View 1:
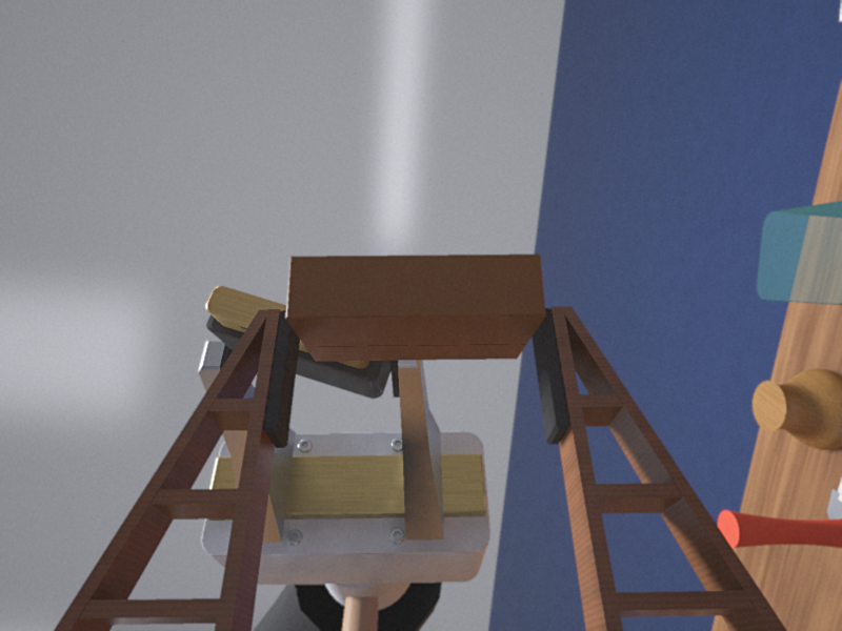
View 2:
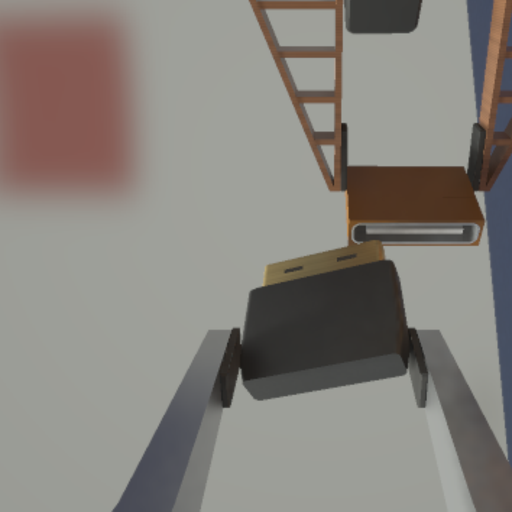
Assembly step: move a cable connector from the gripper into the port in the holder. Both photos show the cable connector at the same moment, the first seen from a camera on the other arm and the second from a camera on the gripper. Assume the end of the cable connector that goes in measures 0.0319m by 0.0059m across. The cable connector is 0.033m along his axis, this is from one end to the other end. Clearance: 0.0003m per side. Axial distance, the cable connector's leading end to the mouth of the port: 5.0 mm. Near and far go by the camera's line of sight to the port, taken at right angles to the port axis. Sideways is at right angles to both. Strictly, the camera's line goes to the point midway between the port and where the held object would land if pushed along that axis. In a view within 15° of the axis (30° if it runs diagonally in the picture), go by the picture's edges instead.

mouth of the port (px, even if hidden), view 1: (416, 334)
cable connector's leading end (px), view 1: (287, 321)
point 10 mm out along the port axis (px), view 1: (416, 349)
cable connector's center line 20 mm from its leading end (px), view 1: (306, 349)
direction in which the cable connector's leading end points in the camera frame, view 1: [0.01, -0.33, -0.95]
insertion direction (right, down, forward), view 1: [0.01, -0.32, -0.95]
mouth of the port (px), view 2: (415, 233)
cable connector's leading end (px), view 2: (323, 259)
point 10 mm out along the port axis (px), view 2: (421, 262)
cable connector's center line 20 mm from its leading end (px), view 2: (323, 325)
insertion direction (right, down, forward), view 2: [0.00, -0.59, 0.81]
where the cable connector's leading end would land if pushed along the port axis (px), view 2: (323, 245)
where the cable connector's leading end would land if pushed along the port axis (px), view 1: (281, 312)
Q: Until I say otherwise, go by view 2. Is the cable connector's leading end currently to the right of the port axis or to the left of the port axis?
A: left
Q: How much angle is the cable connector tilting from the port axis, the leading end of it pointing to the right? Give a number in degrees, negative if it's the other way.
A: -0.1
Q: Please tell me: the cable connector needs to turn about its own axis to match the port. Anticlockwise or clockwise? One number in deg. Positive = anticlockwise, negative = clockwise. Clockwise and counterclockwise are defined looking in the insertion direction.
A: -18.3
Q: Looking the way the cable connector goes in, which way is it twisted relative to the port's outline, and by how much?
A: Counterclockwise, 18.3°
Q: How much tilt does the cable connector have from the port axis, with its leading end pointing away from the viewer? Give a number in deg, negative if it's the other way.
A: +0.1
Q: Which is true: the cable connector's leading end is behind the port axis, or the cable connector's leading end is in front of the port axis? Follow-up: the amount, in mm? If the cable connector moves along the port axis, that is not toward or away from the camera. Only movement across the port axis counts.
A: behind, 1.3 mm
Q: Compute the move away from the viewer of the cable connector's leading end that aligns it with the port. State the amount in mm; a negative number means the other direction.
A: -1.3
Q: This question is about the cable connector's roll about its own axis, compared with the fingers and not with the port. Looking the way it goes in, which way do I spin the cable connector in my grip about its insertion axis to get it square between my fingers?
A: Clockwise
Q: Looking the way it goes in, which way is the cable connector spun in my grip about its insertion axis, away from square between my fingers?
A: Counterclockwise
